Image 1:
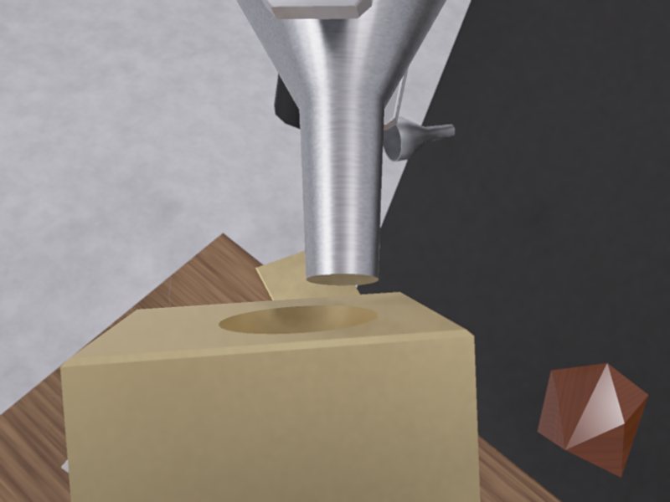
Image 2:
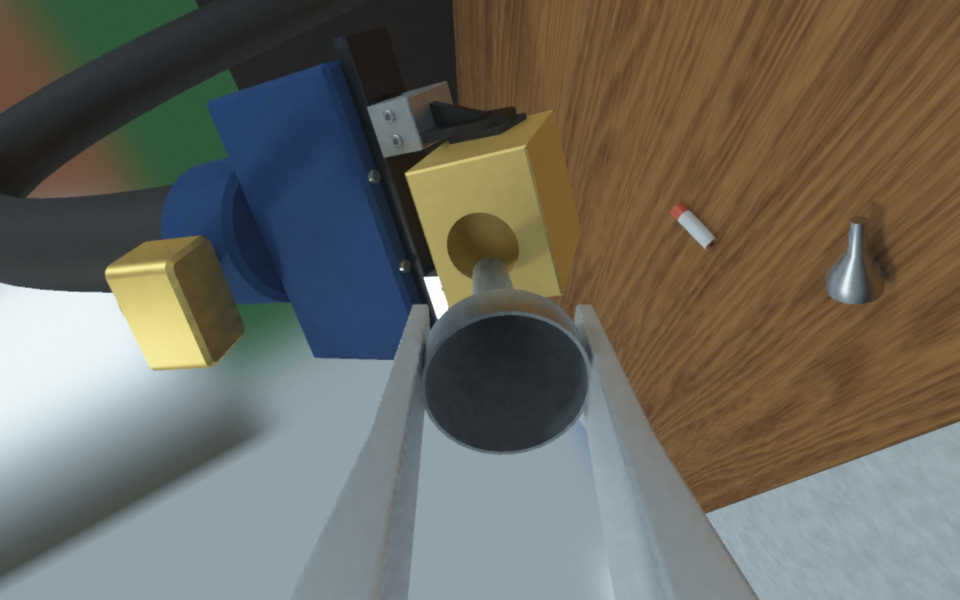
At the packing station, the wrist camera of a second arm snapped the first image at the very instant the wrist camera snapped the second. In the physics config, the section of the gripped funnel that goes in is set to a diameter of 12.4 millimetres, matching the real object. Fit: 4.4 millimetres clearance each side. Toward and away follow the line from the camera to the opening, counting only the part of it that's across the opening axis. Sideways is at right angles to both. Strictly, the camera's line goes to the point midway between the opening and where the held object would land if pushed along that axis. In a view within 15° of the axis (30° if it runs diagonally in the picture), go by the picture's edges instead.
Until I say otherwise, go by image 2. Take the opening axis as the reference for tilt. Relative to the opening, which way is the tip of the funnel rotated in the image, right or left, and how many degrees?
Left, 14 degrees
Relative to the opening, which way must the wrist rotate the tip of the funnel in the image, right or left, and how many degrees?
Right, 14 degrees
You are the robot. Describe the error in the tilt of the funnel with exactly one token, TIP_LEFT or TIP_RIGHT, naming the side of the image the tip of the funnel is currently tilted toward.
TIP_LEFT
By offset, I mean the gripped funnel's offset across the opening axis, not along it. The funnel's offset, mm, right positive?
6 mm
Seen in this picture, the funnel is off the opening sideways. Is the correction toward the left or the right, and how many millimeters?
Toward the left, 6 mm
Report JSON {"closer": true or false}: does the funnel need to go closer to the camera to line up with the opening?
{"closer": true}
